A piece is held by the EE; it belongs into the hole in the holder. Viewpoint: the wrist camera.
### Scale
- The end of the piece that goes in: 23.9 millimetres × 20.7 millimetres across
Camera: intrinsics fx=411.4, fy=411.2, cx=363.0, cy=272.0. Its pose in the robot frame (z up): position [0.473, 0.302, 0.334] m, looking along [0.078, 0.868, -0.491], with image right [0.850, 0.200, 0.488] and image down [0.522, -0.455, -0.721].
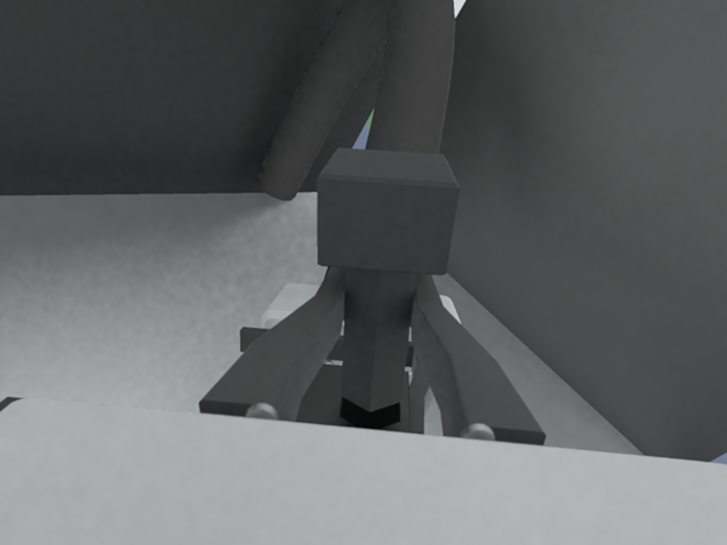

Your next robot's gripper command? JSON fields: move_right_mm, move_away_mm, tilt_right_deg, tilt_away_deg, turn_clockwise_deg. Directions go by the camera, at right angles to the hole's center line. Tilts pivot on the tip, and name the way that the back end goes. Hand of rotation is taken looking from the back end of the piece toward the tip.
{"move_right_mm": -0.1, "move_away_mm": -0.3, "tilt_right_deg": 0, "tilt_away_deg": 0, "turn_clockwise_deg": 0}
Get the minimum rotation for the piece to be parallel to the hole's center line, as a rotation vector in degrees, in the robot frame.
[0, 0, 0]
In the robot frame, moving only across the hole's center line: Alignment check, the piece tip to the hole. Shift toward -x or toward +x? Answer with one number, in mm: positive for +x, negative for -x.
0
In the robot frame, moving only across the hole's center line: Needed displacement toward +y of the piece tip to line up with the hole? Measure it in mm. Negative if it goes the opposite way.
0
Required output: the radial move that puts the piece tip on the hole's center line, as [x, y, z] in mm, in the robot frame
[-0.1, -0.3, 0.0]
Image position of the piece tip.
x=372, y=386
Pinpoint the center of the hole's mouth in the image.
x=370, y=405
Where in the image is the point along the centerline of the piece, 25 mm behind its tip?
x=376, y=329
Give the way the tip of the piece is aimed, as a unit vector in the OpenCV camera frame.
[-0.05, 0.88, 0.47]
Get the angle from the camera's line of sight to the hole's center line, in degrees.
44
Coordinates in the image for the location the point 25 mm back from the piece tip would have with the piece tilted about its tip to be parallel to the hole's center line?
x=376, y=329
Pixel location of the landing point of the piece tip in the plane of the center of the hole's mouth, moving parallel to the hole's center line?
x=370, y=404
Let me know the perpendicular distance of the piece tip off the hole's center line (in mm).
0
